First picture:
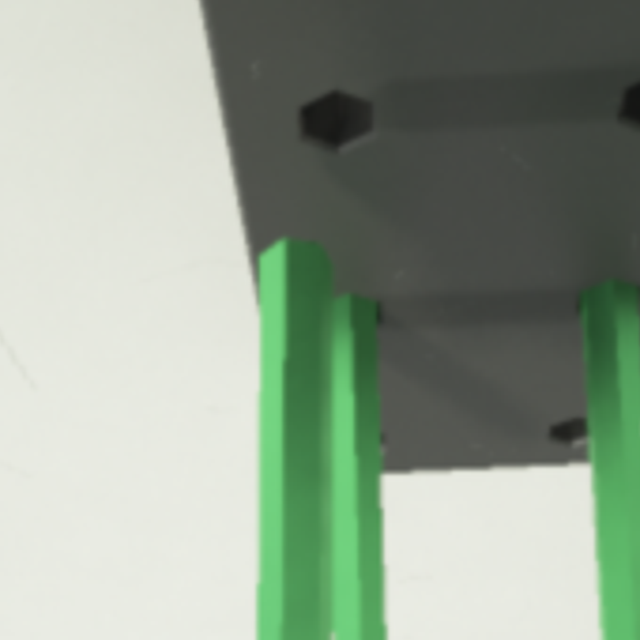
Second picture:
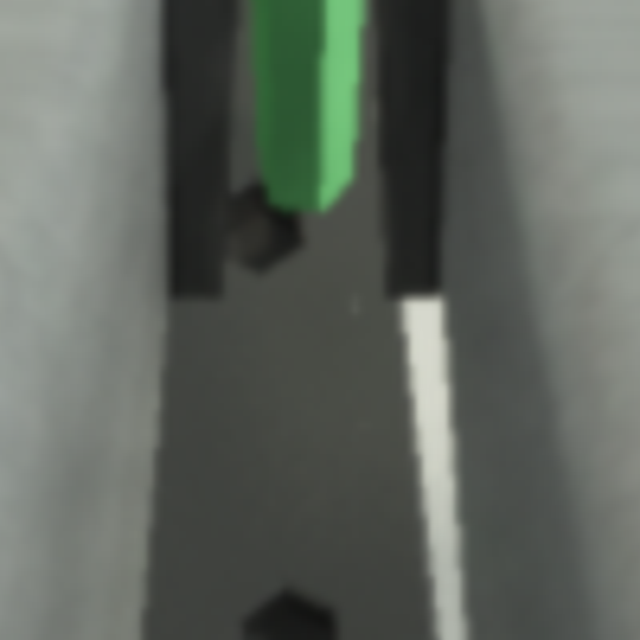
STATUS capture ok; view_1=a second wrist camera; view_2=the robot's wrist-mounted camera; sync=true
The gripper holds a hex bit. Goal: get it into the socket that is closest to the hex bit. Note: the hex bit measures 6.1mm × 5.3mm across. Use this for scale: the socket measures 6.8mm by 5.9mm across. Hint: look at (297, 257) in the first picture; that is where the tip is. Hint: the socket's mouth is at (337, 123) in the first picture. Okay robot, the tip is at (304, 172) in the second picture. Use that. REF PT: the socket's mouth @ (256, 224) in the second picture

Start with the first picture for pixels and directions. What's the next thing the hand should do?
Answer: Twist the hex bit 15° clockwise, as seen from its back end. Shift the hex bit 3.6 mm right and 1.2 mm to the far side. Then push it straight in.
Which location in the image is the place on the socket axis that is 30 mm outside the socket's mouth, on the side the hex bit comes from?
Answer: (347, 461)
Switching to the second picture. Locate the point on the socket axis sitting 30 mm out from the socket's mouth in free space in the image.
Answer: (234, 50)
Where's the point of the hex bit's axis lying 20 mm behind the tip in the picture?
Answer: (305, 44)
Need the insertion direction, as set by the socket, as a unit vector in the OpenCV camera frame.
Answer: [0.00, 0.50, 0.87]
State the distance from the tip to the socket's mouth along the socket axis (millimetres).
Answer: 12.9 mm
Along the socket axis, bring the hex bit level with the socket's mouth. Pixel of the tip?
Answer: (309, 238)
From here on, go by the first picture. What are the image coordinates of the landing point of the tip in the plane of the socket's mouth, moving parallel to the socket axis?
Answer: (293, 113)
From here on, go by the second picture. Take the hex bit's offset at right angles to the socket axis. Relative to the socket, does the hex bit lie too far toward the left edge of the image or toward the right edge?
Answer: It lies too far toward the right edge.
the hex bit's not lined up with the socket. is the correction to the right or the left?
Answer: to the left
